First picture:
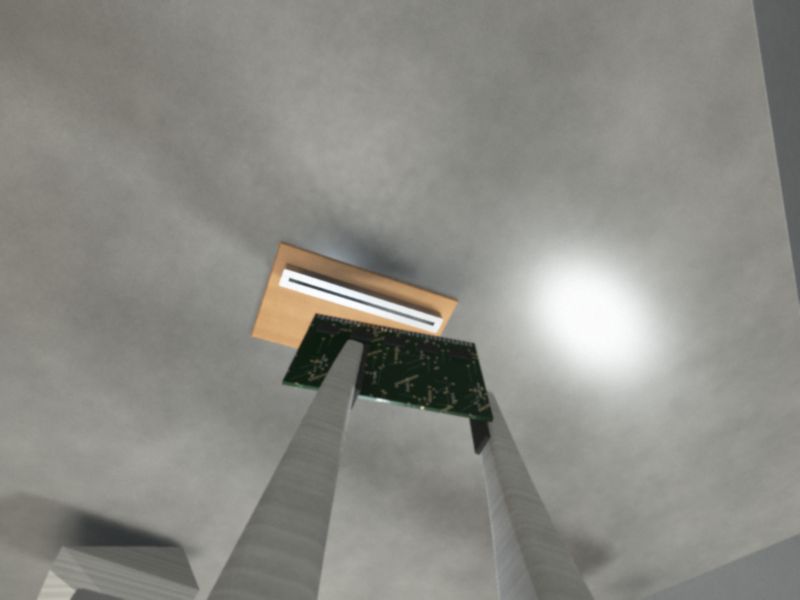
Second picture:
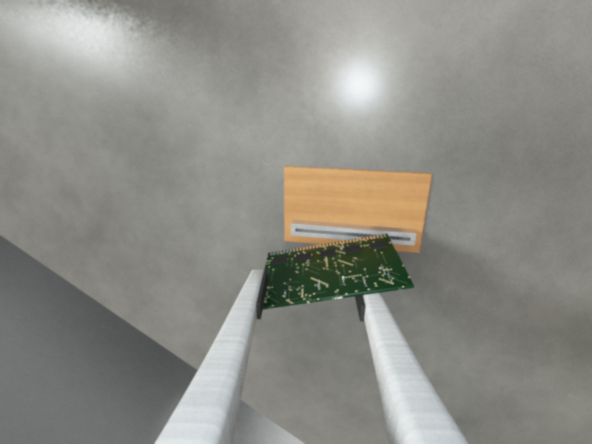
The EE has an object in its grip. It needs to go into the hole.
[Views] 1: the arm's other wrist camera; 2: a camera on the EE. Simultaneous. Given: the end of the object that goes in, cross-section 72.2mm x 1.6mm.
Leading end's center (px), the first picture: (395, 329)
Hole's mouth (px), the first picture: (364, 303)
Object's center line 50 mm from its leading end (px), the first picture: (389, 398)
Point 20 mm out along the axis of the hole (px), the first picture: (366, 325)
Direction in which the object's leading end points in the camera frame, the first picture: [0.03, -0.39, 0.92]
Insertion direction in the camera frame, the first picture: [-0.11, -0.47, 0.88]
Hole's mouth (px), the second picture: (351, 234)
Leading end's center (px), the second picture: (326, 244)
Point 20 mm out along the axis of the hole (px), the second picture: (350, 248)
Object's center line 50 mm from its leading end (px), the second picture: (332, 295)
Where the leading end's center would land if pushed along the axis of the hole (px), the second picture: (329, 233)
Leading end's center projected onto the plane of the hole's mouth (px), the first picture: (392, 310)

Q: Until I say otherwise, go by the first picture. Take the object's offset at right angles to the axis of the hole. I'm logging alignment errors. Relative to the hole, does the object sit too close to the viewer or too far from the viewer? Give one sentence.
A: It sits too far from the viewer.

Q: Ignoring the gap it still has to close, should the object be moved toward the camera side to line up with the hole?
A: Yes

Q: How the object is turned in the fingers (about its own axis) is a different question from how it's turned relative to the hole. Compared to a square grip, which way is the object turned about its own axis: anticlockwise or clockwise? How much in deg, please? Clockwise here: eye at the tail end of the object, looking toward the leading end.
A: Anticlockwise, 12°

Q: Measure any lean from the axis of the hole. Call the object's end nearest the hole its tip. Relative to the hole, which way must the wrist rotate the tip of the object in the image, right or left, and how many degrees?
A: Left, 7 degrees

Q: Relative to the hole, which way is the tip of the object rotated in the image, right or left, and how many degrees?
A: Right, 7 degrees

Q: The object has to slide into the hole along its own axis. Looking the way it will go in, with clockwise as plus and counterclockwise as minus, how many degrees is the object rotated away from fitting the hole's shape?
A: -12°

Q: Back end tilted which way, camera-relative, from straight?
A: Toward the camera.

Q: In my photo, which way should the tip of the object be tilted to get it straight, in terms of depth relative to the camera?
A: Toward the camera
